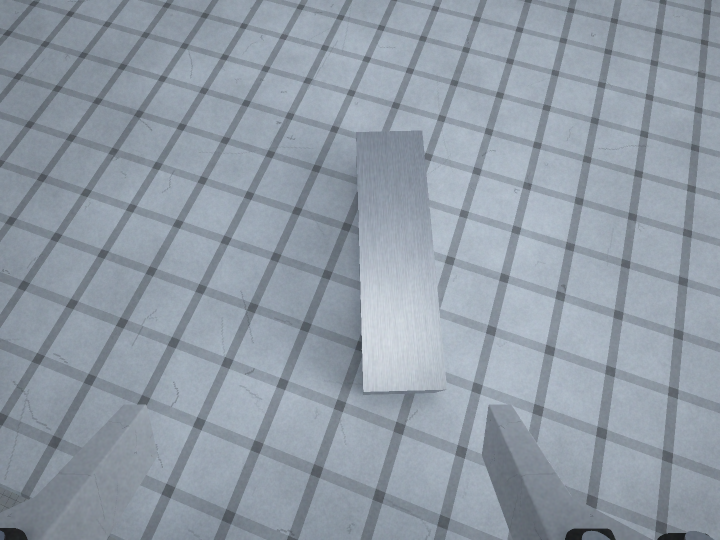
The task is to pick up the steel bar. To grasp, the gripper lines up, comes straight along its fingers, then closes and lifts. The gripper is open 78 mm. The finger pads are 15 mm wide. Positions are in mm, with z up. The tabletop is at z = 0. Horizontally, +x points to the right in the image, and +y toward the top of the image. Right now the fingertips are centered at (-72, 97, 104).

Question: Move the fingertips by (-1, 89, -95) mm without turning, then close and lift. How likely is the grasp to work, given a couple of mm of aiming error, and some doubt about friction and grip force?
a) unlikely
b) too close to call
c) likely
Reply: a
